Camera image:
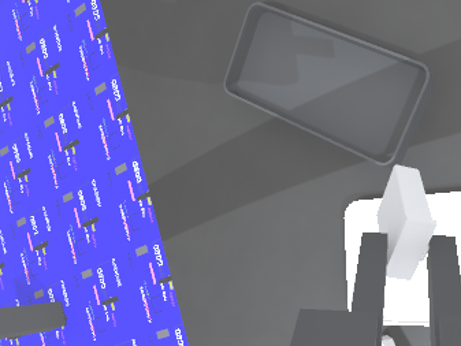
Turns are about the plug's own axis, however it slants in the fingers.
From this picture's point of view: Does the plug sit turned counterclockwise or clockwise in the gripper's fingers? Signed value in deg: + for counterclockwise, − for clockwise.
-16
